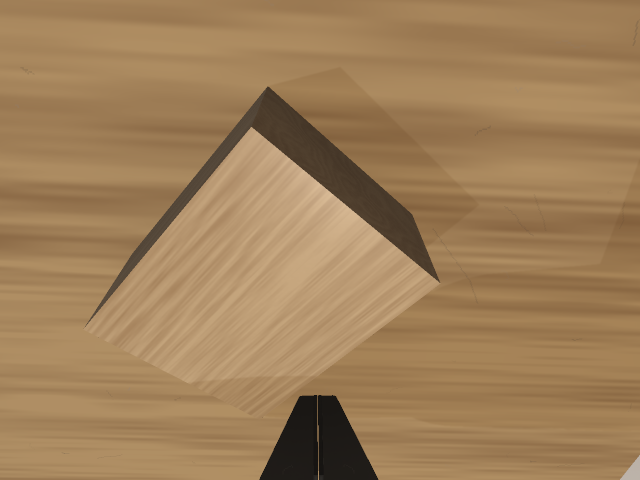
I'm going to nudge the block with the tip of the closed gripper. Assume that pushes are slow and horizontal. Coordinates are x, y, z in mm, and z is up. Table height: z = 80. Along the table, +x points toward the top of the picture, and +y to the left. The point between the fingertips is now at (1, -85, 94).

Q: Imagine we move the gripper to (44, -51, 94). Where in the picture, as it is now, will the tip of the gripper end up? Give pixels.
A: (189, 294)

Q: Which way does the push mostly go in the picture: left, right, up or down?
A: left

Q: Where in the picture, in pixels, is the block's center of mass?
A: (263, 266)

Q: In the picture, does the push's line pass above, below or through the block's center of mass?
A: Below it

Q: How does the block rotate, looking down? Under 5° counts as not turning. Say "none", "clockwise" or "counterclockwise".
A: clockwise

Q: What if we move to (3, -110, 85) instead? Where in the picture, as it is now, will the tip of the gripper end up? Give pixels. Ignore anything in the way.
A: (391, 370)
